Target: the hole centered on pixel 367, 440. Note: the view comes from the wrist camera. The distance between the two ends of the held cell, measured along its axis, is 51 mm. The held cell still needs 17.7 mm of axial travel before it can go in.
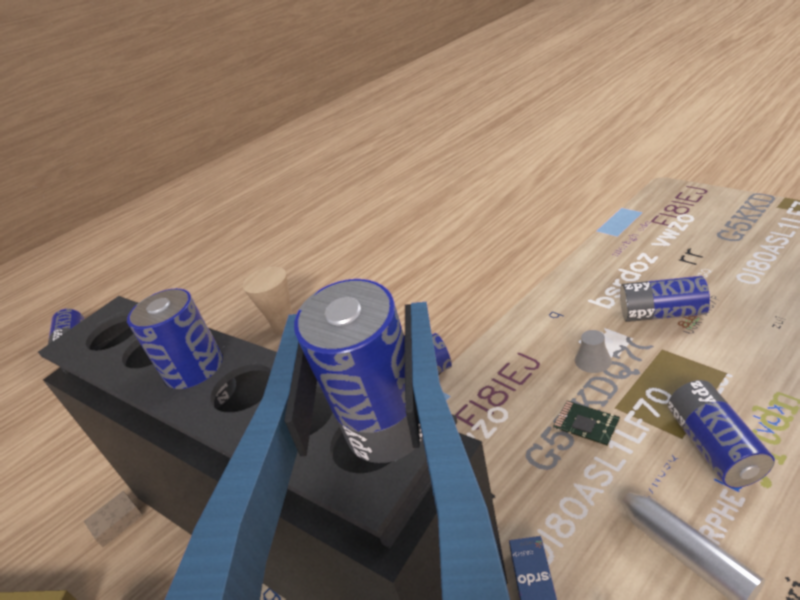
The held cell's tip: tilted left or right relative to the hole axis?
Right
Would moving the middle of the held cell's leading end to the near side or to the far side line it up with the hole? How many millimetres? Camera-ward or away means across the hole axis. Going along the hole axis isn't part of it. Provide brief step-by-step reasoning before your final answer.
Tip at (386, 425), hole at (367, 440)
Gap along the axis ≈ 17.7 mm
Pushed straight in, it lands at (398, 461)
Its miss has a component of 30.1 px to the near side
Scale that way ≈ 2.33 px/mm
Offset = 30.1 / 2.33 = 12.9 mm
=> 12.9 mm to the far side
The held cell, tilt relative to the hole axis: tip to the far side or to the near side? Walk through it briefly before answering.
If it were straight, the held cell would be seen about 43° from end-on
It's seen about 36° from end-on
Its rear end leans 43 - 36 = 7° to the near side, so its tip points to the far side
=> Far side
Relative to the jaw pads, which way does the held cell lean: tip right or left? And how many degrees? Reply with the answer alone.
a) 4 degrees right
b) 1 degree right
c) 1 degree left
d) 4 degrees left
a
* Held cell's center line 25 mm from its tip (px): (367, 375)
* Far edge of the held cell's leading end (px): (375, 394)
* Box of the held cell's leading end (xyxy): [345, 391, 427, 463]
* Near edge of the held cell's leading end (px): (399, 459)
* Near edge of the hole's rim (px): (377, 470)
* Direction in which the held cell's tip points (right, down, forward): [0.20, 0.71, 0.68]
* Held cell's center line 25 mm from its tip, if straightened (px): (367, 367)
